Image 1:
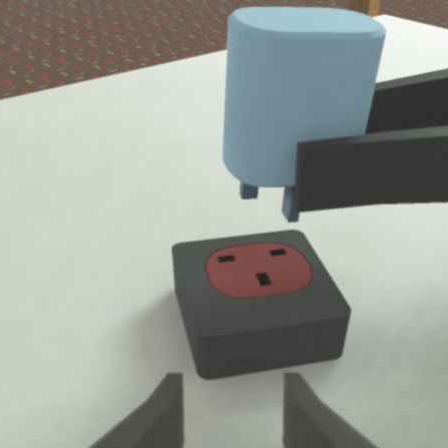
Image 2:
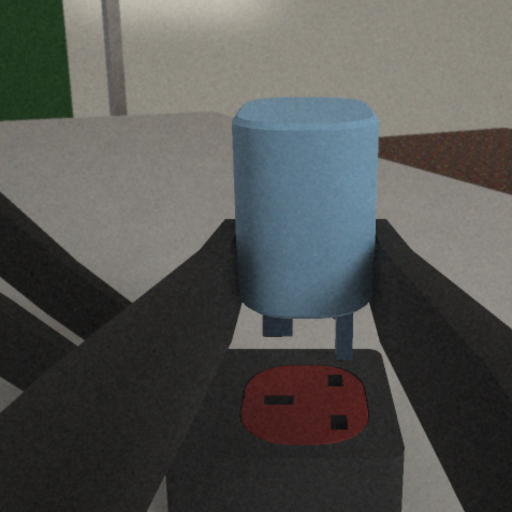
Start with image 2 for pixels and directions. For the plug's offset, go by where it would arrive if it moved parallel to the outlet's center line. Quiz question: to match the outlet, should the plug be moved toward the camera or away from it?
Away from it

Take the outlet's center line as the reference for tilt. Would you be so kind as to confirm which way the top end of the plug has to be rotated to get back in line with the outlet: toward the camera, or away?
Away

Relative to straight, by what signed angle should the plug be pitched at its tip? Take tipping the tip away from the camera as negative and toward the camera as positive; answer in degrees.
+3°

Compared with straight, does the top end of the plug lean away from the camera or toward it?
toward
